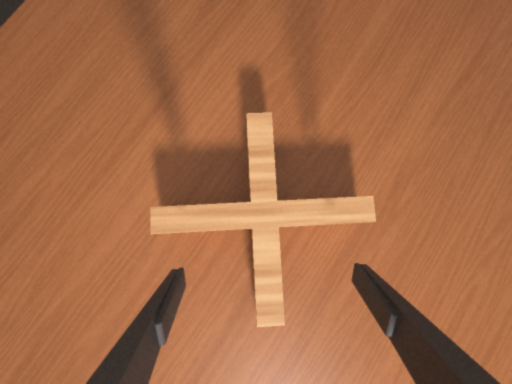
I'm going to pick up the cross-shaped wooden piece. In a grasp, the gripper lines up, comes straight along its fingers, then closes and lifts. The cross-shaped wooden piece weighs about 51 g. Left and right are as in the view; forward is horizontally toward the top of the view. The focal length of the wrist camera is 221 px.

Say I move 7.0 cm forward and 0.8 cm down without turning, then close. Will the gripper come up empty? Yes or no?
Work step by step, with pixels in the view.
Open fingertips: (192, 139) and (339, 138)
Their height above the table: 3.6 cm
Way in: clear.
Between the pads: nothing. They close 1.3 cm short of it.
Answer: Yes
